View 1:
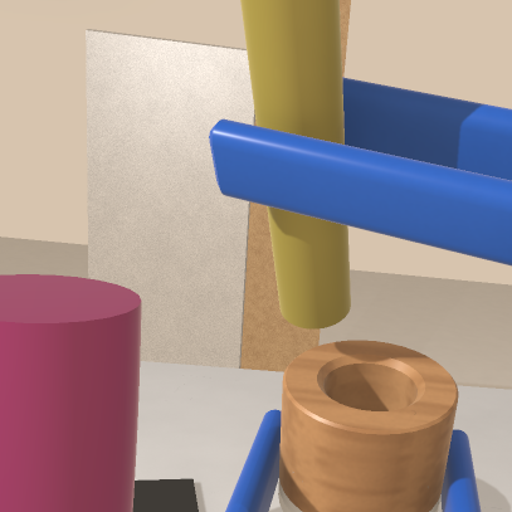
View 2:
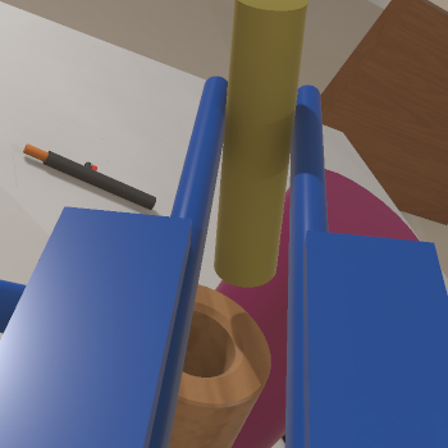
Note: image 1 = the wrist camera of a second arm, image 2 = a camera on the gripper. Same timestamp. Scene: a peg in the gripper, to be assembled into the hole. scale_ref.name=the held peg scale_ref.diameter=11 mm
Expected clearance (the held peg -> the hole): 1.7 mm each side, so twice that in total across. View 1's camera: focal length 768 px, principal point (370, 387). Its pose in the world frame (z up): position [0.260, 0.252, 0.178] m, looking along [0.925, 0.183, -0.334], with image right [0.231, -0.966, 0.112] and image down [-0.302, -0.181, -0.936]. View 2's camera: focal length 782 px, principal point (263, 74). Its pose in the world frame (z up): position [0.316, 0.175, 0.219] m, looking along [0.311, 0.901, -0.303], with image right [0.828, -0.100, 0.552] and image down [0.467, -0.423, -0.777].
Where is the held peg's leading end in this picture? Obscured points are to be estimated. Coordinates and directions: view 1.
(315, 304)

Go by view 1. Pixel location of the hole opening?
(371, 381)

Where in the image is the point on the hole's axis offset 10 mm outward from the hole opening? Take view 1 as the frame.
(377, 321)

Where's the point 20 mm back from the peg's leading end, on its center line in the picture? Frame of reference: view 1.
(306, 193)

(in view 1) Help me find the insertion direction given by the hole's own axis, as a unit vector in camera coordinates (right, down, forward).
[-0.09, 0.85, 0.52]

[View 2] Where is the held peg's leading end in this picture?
(245, 266)

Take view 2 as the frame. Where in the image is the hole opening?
(197, 337)

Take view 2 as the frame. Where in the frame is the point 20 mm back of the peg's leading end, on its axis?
(254, 169)

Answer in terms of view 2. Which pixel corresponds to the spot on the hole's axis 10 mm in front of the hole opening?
(218, 292)

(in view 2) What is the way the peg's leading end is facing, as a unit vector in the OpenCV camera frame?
[-0.09, 0.90, 0.42]

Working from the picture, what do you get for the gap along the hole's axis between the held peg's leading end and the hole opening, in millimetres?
7.5

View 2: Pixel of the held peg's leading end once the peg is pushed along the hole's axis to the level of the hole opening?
(229, 297)

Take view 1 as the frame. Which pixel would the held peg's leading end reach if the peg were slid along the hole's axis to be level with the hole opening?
(312, 347)

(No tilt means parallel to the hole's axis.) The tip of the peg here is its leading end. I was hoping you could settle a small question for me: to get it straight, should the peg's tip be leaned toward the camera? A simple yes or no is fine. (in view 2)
Yes

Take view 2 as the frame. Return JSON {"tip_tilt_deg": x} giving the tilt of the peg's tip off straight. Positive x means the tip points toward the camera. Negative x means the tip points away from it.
{"tip_tilt_deg": -4}

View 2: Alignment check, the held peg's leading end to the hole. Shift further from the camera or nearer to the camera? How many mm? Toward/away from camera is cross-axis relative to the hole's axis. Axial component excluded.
12.8 mm nearer

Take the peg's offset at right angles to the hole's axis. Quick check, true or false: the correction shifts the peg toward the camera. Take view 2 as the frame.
True

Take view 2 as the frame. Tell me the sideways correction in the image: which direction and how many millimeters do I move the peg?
Left, 2.1 mm

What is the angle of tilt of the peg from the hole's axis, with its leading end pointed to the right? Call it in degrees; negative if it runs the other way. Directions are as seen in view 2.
+16

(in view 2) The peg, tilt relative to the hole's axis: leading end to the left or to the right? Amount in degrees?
16 degrees right

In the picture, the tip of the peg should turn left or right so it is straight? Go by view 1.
left
